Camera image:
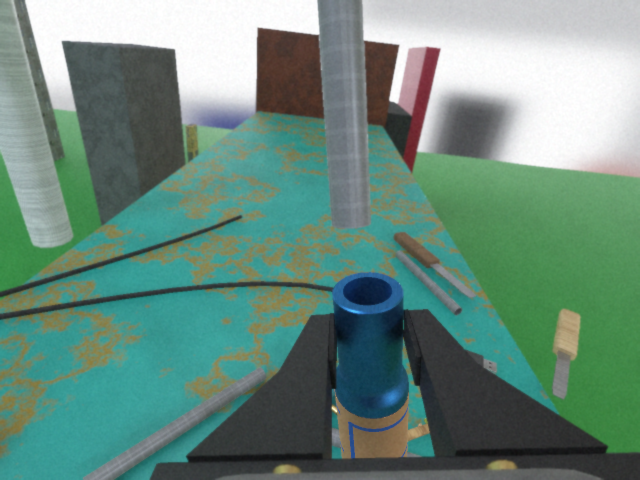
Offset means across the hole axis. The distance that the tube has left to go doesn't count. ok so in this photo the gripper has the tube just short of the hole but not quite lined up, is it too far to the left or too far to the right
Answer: too far to the left

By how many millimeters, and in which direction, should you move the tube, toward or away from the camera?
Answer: 1 mm toward the camera

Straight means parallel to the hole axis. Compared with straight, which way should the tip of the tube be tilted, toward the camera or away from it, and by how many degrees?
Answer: Away from the camera, 12°
